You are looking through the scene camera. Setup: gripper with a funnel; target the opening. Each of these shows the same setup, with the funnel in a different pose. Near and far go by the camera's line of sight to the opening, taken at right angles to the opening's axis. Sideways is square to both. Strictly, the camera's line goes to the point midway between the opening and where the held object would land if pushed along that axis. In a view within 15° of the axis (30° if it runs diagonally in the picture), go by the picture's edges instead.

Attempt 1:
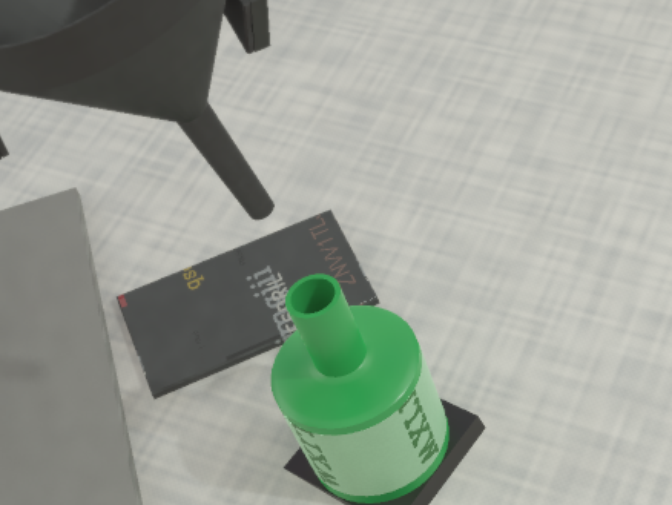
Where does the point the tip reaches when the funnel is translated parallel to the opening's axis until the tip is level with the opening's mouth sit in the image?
[297, 285]

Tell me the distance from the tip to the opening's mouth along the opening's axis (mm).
27.0

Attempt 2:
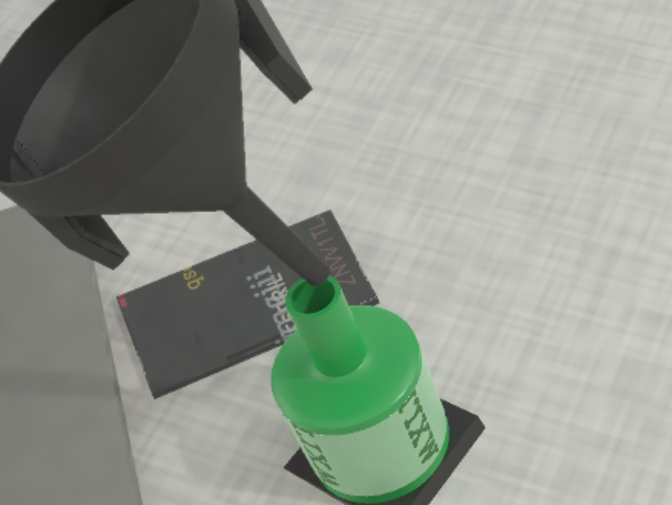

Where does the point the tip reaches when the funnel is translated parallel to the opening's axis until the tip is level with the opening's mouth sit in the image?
[325, 288]

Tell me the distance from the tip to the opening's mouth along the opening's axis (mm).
4.7

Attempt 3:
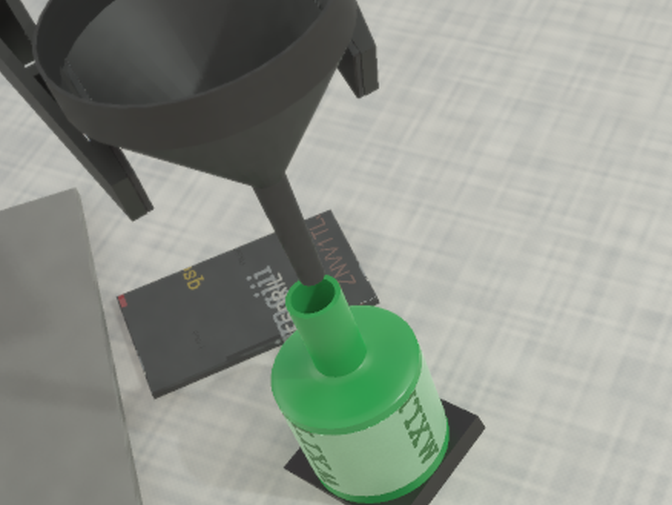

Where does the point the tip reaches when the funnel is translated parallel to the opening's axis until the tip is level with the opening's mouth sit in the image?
[325, 304]

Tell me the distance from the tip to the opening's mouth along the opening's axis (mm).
10.7
